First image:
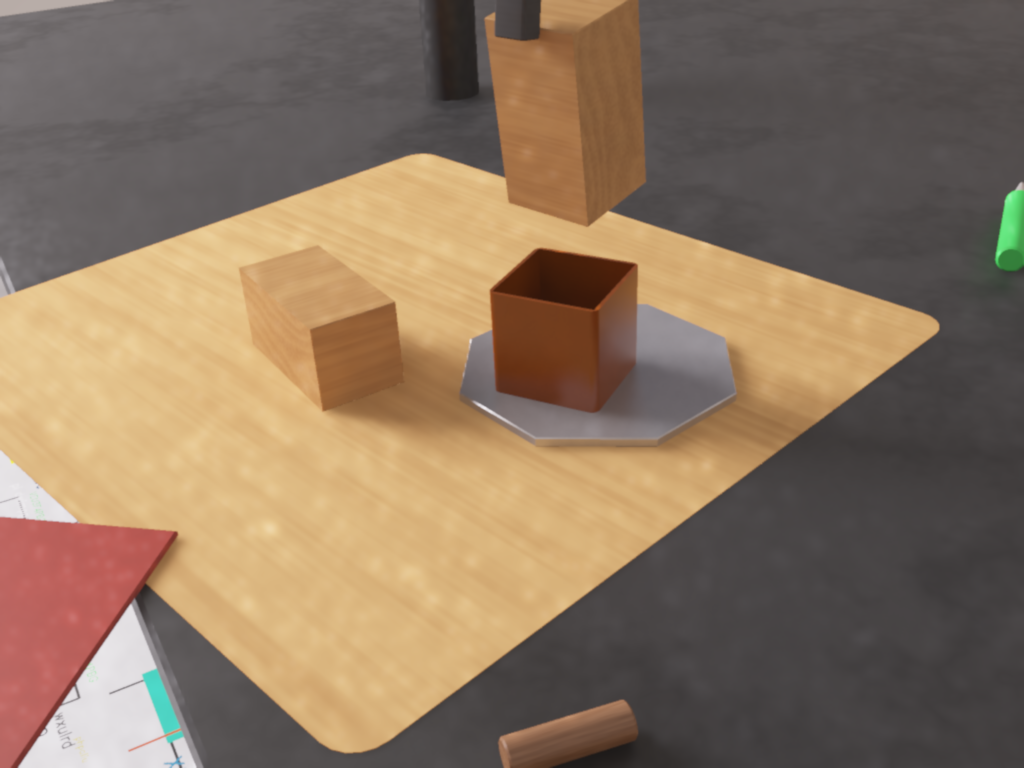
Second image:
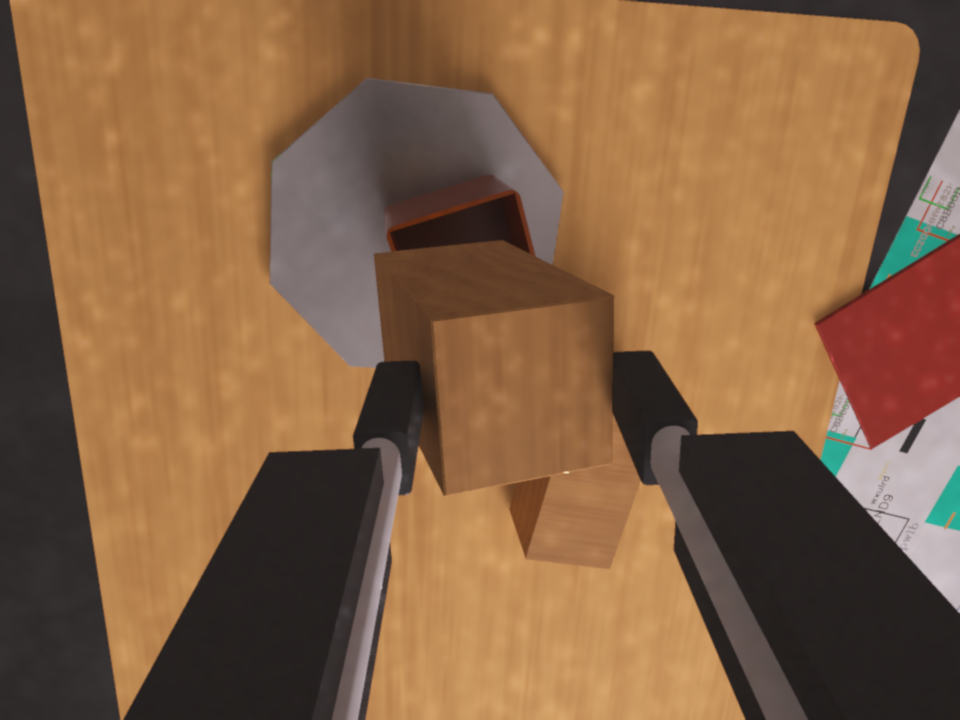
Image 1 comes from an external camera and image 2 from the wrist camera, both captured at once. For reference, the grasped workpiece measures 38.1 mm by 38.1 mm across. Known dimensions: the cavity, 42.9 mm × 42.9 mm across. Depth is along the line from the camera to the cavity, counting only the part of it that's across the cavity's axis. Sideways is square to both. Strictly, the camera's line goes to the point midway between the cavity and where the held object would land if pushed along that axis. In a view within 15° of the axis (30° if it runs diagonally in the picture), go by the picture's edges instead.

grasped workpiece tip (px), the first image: (577, 193)
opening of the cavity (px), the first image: (564, 277)
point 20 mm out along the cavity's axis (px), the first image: (563, 230)
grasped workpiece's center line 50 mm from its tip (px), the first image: (566, 70)
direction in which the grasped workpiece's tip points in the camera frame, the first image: [0.11, 0.77, 0.63]
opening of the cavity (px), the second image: (470, 273)
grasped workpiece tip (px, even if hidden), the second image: (443, 310)
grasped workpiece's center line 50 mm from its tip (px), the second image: (494, 362)
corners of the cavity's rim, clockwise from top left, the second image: (389, 232), (514, 193), (545, 312), (428, 349)
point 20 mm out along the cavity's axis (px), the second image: (478, 289)
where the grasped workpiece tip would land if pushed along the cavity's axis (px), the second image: (434, 283)
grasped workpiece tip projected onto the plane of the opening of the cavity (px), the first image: (578, 265)
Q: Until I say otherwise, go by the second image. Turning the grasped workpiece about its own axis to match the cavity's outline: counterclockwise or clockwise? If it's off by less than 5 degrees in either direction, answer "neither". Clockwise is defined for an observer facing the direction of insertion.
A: counterclockwise
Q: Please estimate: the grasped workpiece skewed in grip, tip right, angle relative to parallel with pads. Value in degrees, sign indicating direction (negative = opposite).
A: -16.2
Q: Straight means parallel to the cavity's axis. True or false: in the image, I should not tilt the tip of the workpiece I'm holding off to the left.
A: True
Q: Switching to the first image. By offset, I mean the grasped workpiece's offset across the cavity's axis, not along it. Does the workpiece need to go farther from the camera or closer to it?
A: Closer to the camera, by 11.3 mm.
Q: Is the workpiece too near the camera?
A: No
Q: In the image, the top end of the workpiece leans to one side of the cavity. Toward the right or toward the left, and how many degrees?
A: Toward the left, 3.7°
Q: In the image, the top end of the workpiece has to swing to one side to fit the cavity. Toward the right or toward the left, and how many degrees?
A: Toward the right, 3.7°
